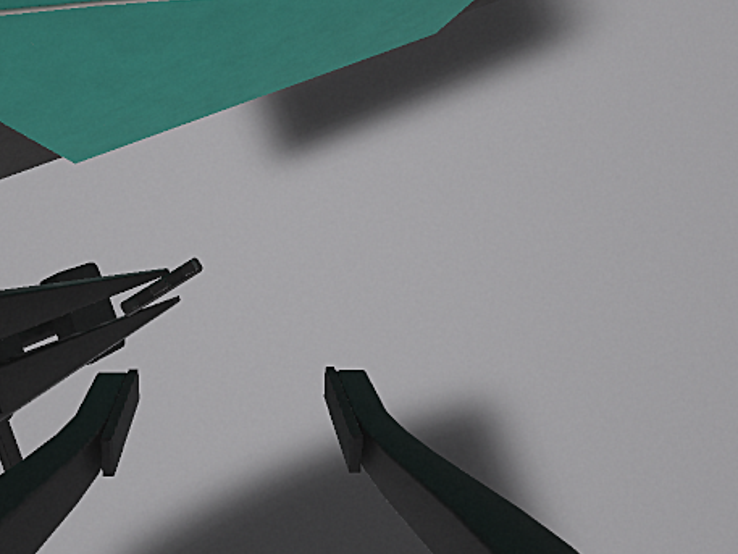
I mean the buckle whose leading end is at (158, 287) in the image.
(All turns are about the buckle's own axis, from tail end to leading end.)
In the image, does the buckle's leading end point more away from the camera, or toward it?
Toward
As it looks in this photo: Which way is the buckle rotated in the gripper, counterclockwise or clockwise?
Counterclockwise
